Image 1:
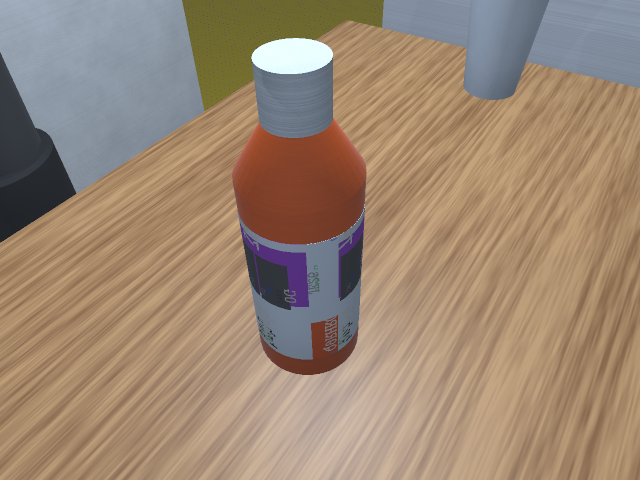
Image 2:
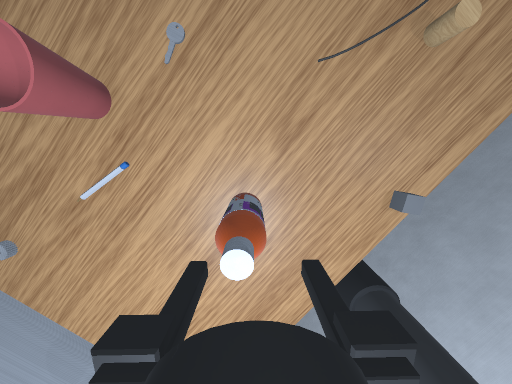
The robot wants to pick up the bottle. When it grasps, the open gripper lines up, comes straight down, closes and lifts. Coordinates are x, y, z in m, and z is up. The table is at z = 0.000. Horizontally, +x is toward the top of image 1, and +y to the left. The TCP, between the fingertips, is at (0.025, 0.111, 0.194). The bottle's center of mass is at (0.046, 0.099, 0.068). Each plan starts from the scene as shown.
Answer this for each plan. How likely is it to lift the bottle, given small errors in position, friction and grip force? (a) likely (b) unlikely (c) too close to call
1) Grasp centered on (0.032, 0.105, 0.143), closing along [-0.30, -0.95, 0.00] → b
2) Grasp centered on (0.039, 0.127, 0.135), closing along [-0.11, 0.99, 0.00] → b
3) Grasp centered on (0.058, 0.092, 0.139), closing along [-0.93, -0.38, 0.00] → c
